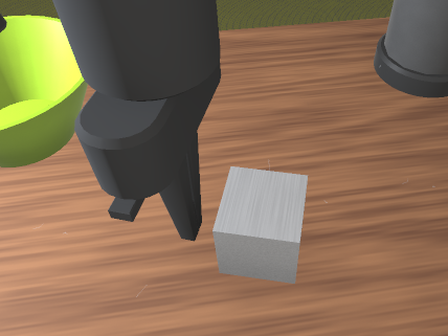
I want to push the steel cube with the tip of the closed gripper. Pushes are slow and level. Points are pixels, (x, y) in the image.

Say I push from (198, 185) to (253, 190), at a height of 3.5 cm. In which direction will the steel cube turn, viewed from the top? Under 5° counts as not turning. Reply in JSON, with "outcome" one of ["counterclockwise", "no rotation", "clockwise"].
{"outcome": "clockwise"}
